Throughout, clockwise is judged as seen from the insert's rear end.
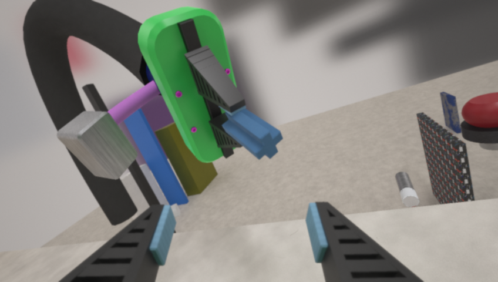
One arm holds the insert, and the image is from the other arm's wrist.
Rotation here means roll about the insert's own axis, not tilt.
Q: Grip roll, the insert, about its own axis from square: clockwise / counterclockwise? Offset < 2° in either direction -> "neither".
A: clockwise
